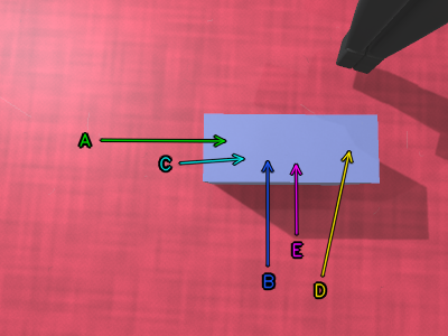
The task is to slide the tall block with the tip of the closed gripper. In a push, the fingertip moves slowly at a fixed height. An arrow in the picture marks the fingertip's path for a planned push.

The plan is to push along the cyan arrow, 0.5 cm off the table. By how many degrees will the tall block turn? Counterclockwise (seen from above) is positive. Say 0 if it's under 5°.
0
